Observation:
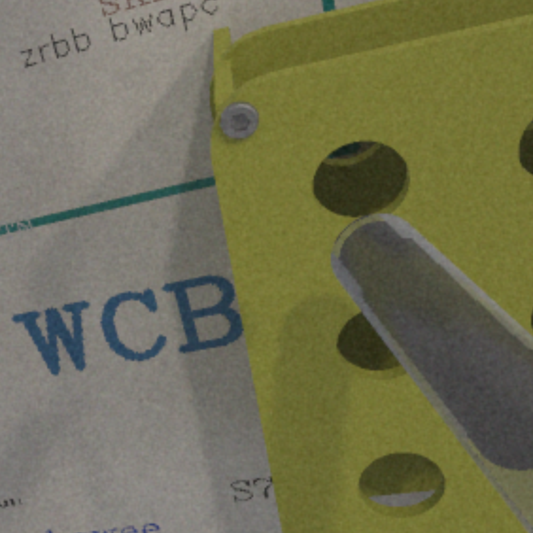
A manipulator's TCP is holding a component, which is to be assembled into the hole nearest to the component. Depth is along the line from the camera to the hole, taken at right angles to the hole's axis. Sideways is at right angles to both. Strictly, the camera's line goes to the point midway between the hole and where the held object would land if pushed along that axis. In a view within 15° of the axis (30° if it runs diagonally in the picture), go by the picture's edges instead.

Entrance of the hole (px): (360, 183)
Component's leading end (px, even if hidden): (374, 253)
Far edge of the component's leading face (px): (384, 287)
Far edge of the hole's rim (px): (371, 223)
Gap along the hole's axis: 26 mm
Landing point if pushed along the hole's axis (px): (355, 183)

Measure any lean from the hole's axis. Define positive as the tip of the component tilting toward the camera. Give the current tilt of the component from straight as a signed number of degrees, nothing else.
-7

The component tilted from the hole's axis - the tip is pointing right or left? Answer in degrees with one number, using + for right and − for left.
-9

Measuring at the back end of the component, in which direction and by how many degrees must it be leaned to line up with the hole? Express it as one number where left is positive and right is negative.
+9°
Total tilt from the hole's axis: 11°
